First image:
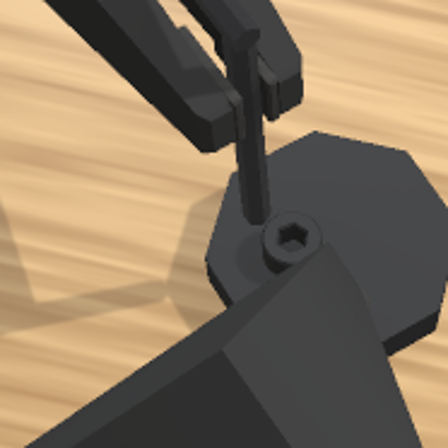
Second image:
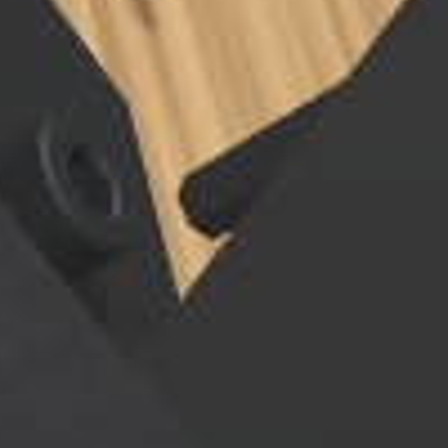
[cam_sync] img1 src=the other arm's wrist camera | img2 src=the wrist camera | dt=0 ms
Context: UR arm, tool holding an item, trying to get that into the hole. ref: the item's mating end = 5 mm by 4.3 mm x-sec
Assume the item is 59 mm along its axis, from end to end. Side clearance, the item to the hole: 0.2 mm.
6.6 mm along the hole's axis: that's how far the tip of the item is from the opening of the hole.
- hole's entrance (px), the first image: [291, 237]
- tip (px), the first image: [257, 214]
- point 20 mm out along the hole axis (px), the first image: [288, 181]
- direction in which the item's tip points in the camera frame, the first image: [-0.06, 0.40, 0.91]
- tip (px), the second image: [195, 210]
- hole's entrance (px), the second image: [95, 180]
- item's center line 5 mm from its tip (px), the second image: [254, 174]
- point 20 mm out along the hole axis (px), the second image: [327, 36]
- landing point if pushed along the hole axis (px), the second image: [118, 257]
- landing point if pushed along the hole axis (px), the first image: [258, 232]

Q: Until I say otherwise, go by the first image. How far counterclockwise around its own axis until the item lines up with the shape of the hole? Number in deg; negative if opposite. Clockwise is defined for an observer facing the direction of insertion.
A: 19

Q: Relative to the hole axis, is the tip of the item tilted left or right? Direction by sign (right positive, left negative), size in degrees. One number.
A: 0

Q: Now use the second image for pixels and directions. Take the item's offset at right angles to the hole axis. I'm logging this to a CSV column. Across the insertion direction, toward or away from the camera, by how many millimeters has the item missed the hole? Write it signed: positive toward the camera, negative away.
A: 2.7
